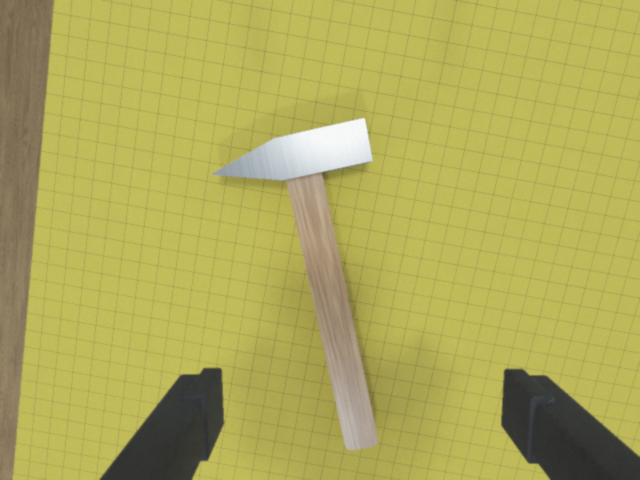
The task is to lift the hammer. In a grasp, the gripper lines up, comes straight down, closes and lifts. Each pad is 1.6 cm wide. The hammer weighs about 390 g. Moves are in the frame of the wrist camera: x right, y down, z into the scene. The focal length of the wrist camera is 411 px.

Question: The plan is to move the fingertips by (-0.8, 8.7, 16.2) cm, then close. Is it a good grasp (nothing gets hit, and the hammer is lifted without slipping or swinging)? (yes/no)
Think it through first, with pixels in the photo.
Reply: Open fingertips: (267, 432) and (387, 433)
Their height above the table: 0.3 cm
Way in: clear.
The fingers overlap it by 1.5 cm from their tips.
Width at the pads: 2.2 cm
Once gripped, the pads press on it head-on.
Weight: about 390 g
Center of mass: (308, 174), 17.9 cm horizontally from the middle of where it's gripped
That's more twist than the pads can resist.
Answer: no

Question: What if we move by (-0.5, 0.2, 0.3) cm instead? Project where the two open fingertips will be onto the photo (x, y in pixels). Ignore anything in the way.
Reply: (210, 398) and (481, 399)

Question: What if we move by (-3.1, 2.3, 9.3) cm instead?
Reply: (206, 373) and (364, 374)

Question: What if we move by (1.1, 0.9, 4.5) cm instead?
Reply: (275, 376) and (478, 377)

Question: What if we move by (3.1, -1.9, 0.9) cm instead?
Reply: (325, 326) and (586, 326)

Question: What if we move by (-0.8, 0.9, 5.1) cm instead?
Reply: (232, 371) and (429, 371)

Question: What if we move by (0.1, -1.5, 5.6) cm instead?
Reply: (256, 314) and (447, 314)

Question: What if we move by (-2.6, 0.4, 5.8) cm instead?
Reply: (196, 356) and (385, 357)
